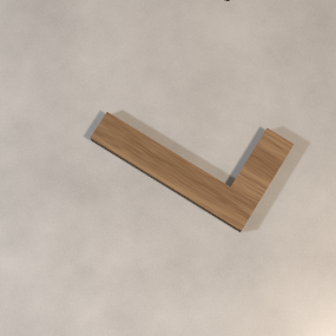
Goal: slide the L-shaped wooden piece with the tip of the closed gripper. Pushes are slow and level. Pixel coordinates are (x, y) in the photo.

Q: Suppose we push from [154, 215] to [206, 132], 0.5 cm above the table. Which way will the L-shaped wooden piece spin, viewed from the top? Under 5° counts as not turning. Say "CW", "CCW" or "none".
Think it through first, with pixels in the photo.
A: In the photo, it goes mostly up.
The center of mass is at [198, 170].
The push's line passes left of the center of mass.
Pushing up, left of the center of mass, turns it clockwise.
Answer: CW
